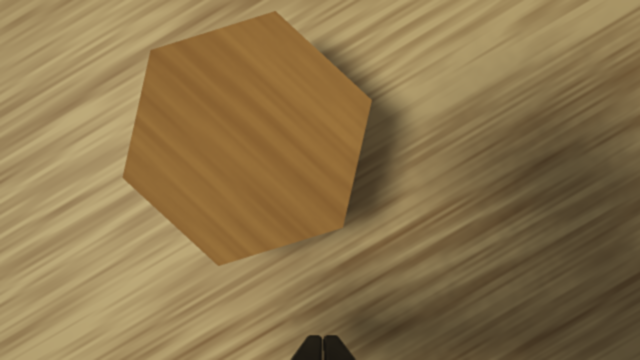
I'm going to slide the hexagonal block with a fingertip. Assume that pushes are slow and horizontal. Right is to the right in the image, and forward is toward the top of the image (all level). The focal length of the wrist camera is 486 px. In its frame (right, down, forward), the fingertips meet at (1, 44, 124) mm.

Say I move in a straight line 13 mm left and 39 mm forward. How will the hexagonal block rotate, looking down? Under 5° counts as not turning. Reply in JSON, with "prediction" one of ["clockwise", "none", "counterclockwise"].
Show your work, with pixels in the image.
The push goes from (322, 354) to (273, 202).
In the image, it goes mostly up.
The center of mass is at (256, 143). Projected to the push's height, it's at (251, 141).
The push's line passes through the center of mass.
Pushing up, through the center of mass, slides it with almost no turn.
Answer: {"prediction": "none"}
